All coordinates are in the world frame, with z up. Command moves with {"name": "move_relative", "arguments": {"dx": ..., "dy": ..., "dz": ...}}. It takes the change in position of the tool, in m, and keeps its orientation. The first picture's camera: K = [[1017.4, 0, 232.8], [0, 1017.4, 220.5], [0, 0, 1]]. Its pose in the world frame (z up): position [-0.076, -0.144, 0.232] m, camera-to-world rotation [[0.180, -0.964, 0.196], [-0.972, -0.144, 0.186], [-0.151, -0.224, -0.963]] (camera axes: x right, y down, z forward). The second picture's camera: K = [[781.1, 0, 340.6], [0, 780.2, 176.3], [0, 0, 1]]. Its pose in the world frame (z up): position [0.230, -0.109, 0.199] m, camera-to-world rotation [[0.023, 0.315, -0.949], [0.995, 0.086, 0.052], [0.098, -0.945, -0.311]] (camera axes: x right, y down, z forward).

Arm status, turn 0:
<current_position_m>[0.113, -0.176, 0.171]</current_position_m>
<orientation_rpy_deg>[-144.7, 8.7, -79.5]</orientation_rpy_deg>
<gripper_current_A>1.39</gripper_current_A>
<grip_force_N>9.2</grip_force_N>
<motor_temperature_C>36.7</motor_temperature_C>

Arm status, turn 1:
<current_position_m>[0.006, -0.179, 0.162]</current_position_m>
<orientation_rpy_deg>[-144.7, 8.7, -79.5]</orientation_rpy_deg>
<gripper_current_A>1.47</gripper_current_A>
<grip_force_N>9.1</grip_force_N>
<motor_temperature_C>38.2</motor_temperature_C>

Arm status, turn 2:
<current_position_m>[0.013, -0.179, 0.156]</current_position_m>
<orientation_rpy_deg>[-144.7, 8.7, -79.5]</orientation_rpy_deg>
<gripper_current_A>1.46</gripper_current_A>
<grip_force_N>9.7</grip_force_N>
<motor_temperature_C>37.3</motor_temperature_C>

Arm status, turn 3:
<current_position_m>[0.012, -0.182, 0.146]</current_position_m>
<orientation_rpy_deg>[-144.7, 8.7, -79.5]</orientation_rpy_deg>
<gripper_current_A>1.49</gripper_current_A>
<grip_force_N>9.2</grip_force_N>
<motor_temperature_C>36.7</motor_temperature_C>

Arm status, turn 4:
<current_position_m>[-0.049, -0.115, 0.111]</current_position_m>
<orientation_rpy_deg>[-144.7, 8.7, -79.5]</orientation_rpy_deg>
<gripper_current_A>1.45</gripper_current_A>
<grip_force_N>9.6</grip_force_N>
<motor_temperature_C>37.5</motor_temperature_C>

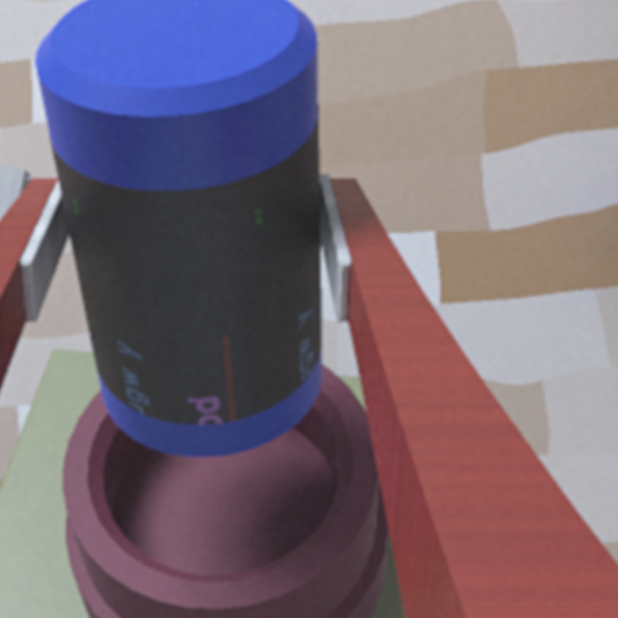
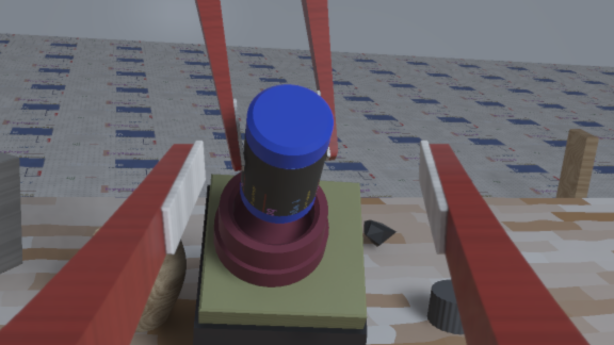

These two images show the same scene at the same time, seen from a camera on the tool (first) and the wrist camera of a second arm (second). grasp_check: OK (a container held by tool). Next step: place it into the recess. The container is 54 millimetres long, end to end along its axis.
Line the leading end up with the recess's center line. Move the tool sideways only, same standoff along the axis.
{"name": "move_relative", "arguments": {"dx": -0.002, "dy": -0.001, "dz": 0.002}}
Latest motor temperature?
37.5 C
